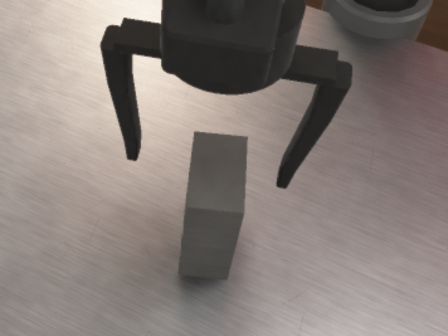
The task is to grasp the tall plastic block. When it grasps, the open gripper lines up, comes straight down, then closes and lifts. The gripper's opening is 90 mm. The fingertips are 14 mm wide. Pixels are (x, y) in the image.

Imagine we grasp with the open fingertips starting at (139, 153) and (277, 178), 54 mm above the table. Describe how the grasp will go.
It's held firmly, and lifts cleanly.
